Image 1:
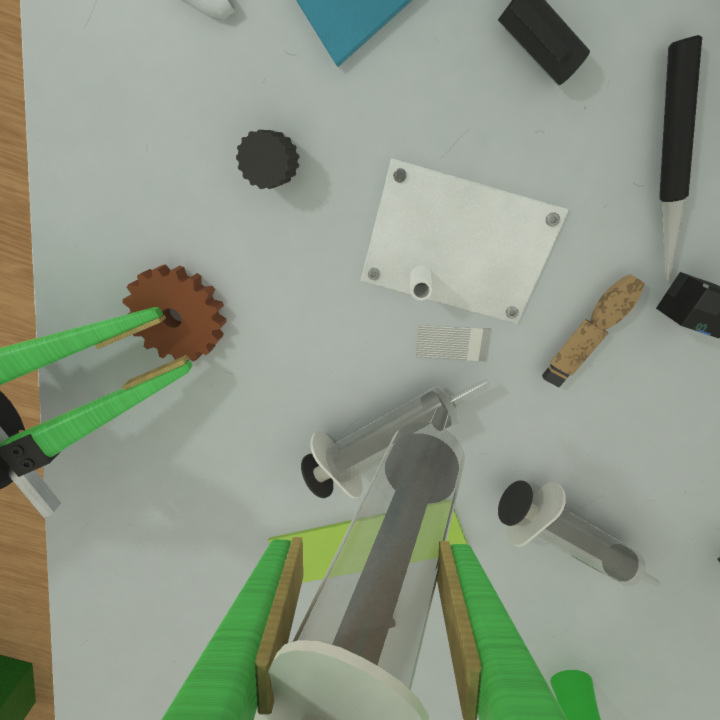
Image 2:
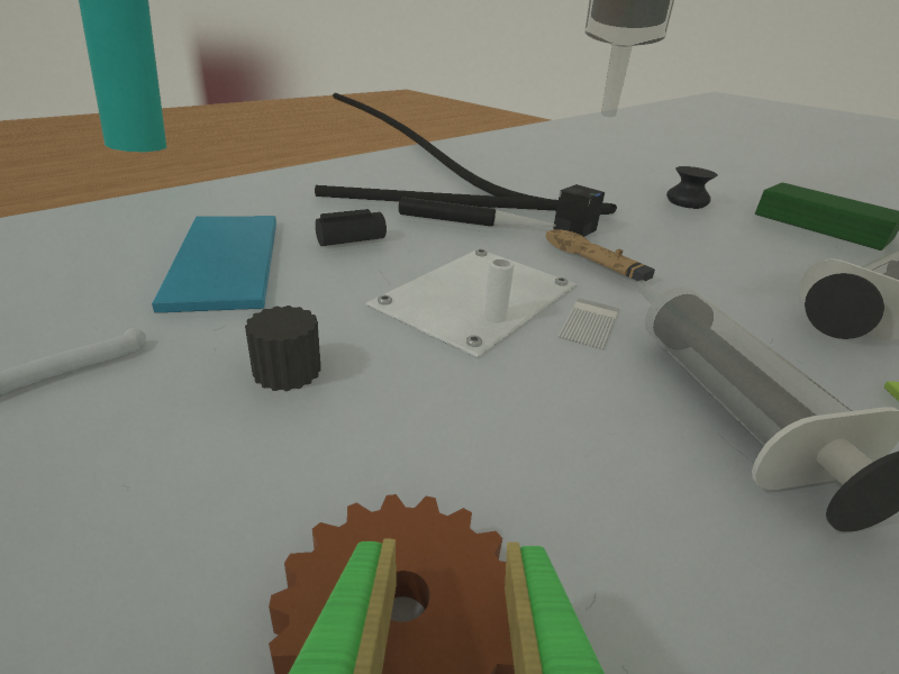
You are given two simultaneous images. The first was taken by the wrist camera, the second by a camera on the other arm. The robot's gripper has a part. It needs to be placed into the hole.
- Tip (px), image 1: [441, 412]
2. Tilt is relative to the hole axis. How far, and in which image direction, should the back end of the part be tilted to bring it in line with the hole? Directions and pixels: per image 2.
2° to the right
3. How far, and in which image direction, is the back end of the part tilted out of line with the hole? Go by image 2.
2° to the left
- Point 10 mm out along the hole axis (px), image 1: [421, 297]
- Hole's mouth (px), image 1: [421, 290]
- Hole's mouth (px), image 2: [501, 263]
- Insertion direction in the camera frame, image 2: [-0.07, 0.84, 0.53]
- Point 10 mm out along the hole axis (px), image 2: [505, 238]
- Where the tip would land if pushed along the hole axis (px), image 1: [434, 346]
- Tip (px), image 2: [608, 114]
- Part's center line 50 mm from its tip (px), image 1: [404, 517]
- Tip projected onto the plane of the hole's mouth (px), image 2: [574, 271]
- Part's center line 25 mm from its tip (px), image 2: [625, 26]
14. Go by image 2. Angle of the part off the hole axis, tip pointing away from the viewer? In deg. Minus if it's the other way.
14
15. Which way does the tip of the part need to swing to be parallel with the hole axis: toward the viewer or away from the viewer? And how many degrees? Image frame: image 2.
Toward, 14°
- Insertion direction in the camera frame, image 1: [0.09, -0.46, 0.88]
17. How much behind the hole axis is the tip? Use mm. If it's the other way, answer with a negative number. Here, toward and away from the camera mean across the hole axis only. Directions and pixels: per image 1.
27.2
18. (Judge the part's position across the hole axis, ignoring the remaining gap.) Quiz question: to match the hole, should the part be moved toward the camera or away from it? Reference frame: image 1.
Toward it
